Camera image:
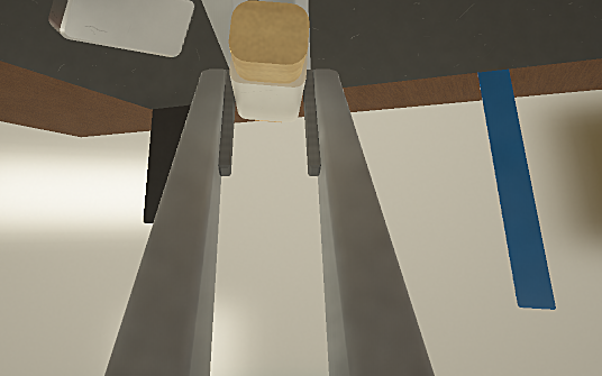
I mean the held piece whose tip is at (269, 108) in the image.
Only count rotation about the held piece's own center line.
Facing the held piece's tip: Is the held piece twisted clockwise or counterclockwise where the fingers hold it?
counterclockwise
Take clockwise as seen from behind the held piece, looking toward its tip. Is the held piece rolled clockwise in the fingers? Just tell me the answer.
yes
